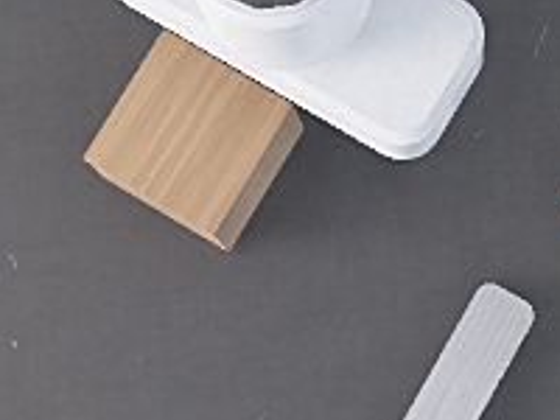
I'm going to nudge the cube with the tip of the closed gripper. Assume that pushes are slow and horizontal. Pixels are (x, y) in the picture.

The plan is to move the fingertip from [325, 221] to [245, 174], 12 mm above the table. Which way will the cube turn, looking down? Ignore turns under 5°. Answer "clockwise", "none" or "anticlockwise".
none

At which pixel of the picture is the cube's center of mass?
[197, 142]
